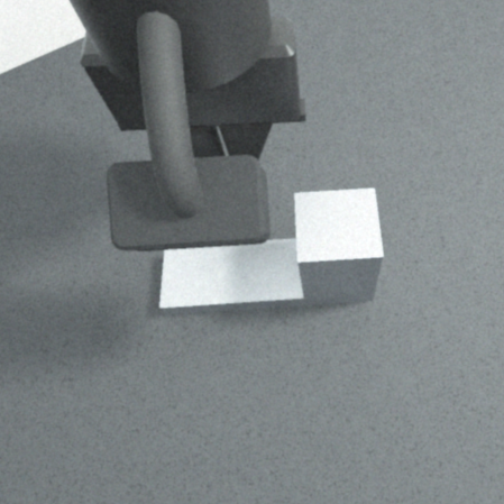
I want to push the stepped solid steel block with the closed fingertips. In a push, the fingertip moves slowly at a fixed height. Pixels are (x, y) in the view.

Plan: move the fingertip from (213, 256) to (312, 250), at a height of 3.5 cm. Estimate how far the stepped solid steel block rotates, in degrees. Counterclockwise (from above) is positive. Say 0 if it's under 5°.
0
